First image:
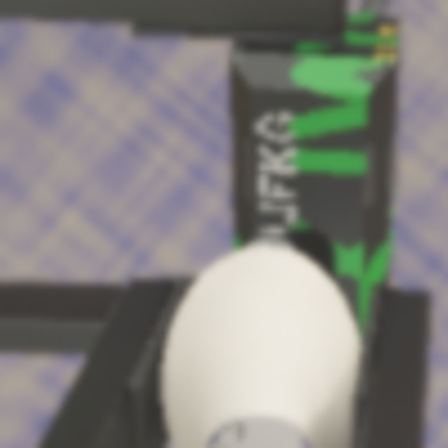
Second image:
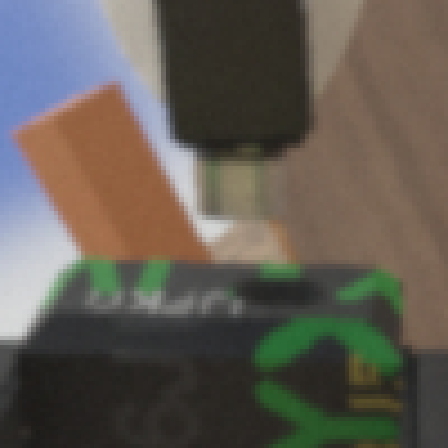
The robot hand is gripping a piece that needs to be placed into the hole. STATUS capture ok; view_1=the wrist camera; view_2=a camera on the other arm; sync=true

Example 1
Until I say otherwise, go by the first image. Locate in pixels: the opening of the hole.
[306, 264]
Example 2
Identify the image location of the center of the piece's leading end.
[270, 271]
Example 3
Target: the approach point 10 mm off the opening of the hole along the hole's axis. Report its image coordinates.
[295, 311]
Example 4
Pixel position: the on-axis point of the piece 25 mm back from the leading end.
[262, 409]
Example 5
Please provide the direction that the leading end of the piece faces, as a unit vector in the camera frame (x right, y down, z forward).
[-0.09, -0.46, 0.88]
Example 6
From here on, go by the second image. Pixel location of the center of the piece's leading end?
[241, 212]
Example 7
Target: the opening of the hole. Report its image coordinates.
[283, 290]
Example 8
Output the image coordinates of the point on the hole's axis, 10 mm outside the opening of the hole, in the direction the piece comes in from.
[281, 176]
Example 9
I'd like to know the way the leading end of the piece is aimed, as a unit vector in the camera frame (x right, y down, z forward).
[0.00, 0.93, 0.37]
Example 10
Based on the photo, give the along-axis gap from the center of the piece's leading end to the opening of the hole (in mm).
7.8 mm
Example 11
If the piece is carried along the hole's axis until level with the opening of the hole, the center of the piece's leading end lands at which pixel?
[244, 302]
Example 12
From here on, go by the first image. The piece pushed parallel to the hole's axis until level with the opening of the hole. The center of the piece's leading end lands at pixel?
[280, 235]
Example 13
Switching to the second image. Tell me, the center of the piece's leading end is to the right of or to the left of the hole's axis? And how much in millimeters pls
left, 3.2 mm
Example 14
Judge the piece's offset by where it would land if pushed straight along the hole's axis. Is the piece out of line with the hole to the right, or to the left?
left
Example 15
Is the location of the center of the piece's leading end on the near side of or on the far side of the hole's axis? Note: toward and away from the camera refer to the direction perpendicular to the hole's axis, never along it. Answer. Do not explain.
near side
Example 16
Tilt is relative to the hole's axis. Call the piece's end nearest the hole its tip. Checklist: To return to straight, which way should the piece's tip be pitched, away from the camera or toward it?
The tip should be pitched 6° away from the camera.
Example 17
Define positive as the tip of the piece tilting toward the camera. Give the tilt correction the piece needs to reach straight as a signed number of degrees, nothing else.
-6
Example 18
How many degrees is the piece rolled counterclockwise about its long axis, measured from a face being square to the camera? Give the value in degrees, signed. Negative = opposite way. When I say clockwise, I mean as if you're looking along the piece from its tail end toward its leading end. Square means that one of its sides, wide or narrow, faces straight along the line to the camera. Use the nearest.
-6
